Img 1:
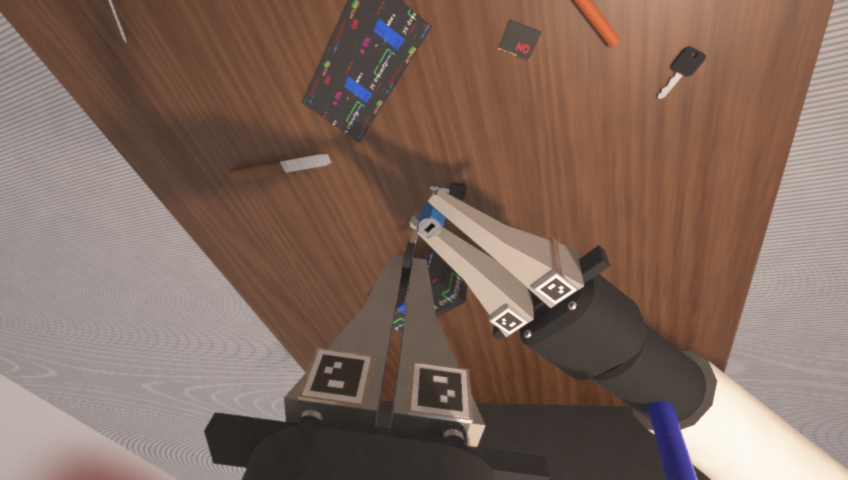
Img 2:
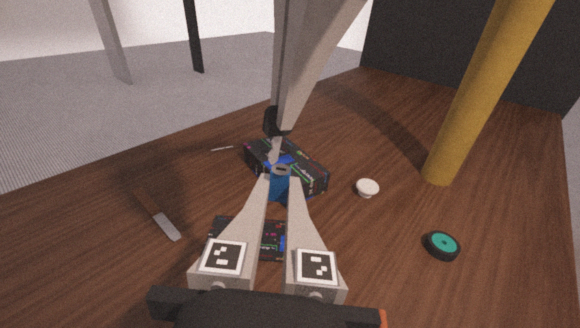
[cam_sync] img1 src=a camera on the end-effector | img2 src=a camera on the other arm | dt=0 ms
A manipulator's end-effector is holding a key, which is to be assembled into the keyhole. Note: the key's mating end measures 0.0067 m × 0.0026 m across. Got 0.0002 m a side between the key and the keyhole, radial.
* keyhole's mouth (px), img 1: x=429, y=227
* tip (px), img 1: x=415, y=231
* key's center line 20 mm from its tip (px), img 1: x=410, y=251
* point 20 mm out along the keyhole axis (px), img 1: x=424, y=250
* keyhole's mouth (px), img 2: x=281, y=169
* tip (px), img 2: x=271, y=163
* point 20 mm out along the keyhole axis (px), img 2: x=283, y=143
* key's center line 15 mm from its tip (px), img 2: x=275, y=144
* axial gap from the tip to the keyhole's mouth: 0 mm
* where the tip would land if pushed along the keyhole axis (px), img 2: x=271, y=163
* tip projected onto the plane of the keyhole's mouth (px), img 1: x=416, y=230
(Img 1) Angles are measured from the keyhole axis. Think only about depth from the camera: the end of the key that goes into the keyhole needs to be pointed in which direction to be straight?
Toward the camera
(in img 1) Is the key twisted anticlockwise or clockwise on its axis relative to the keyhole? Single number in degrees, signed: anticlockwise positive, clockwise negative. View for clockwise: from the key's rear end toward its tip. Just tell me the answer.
31
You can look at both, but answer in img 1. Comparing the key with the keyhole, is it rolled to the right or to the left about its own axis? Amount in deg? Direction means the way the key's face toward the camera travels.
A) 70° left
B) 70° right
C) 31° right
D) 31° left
D
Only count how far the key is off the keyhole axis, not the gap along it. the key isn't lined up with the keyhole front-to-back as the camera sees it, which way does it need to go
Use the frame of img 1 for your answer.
forward, toward the camera
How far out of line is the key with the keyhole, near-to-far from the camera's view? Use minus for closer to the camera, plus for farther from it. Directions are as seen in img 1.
+4 mm
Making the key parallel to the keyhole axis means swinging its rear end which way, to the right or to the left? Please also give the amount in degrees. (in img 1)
1° left
